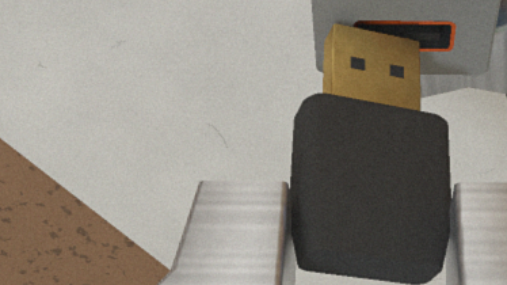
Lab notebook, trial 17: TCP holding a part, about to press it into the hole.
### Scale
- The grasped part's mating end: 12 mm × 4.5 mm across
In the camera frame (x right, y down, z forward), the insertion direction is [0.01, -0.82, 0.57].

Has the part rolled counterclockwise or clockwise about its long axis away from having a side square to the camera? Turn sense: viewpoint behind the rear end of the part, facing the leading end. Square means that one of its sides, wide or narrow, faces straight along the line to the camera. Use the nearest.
clockwise

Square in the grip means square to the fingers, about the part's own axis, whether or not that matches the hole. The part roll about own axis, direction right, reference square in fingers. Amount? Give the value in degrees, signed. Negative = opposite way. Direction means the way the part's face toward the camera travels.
18.9

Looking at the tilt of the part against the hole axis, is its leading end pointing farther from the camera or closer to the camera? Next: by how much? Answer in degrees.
closer, 5.9 deg

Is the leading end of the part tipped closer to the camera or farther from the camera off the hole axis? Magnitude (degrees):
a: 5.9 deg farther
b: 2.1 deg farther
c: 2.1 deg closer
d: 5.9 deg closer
d

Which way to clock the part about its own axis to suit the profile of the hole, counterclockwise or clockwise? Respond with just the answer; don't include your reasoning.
counterclockwise

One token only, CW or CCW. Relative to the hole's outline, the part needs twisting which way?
CCW

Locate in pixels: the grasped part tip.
(371, 40)

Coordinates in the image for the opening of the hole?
(404, 36)

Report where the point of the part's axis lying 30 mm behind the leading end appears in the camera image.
(370, 251)

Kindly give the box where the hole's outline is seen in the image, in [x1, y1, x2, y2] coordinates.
[357, 23, 452, 48]

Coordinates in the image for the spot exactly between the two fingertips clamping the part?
(371, 211)

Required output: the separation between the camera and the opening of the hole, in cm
11.8 cm

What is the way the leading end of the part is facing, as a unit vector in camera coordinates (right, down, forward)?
[0.01, -0.87, 0.49]

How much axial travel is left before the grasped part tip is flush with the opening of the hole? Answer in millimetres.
1 mm

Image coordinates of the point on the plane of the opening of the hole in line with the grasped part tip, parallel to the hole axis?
(372, 37)

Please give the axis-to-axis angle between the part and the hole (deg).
5.9 deg
